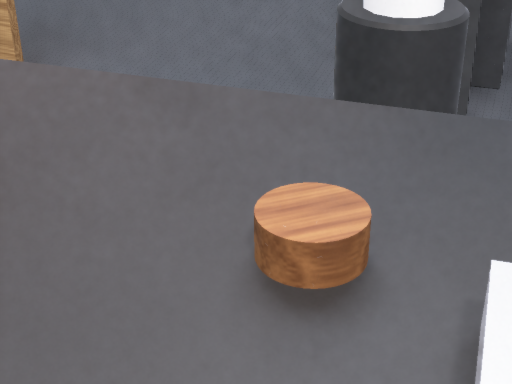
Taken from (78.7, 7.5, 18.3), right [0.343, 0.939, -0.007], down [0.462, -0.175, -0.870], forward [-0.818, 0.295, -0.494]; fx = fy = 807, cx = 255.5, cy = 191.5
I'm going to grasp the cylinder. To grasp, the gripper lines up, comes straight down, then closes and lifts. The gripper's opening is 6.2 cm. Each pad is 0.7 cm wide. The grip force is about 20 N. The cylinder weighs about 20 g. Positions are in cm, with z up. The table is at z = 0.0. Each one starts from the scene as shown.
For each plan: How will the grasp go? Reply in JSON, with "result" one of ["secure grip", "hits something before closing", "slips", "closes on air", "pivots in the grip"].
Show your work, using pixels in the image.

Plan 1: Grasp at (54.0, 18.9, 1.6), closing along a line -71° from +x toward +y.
Open fingertips: (255, 248) and (370, 195)
Their height above the table: 1.6 cm
Way in: clear.
The fingers overlap it by 0.5 cm from their tips.
Width at the pads: 4.5 cm
Once gripped, the pads press on it head-on.
Weight: about 20 g
Center of mass: (311, 233), 0.0 cm horizontally from the middle of where it's gripped
The pads can hold that.
Answer: {"result": "secure grip"}

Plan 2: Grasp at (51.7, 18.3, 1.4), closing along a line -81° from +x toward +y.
Open fingertips: (214, 220) and (342, 182)
Their height above the table: 1.4 cm
Way in: clear.
The fingers overlap it by 0.7 cm from their tips.
They meet a corner or a slope.
That's too steep for friction to hold.
Answer: {"result": "slips"}
